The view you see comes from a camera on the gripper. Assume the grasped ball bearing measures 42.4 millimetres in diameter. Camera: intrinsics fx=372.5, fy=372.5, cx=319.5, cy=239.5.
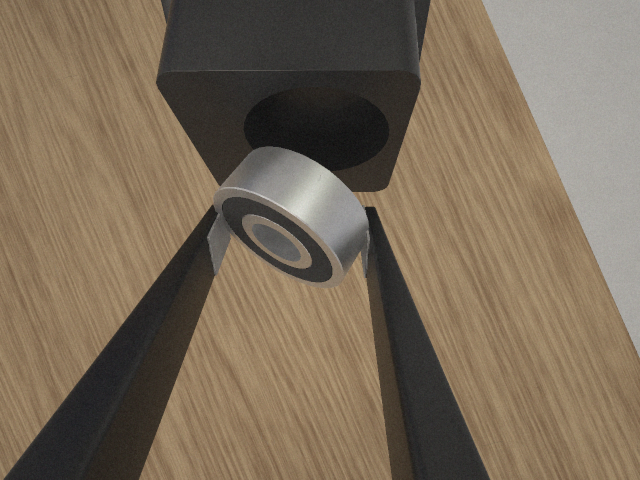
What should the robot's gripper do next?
Tilt the grasped ball bearing's rear end 29° right and 10° away from the camera, pivoting on its leading end. Shift the grasped ball bearing 3.0 mm right and 5.1 mm towards the camera. Then push it straight in.

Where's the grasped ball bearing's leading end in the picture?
x=304, y=203

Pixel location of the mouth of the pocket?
x=316, y=137

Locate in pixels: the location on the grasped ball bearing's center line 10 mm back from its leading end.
x=286, y=228

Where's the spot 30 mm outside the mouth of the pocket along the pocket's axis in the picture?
x=314, y=231

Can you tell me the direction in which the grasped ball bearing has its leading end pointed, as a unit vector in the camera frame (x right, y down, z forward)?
[0.50, -0.76, 0.43]

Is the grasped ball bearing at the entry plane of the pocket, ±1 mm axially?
no

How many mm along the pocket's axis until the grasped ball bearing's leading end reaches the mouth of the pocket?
19.6 mm

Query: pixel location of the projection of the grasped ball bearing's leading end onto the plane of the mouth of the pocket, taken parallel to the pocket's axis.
x=306, y=146
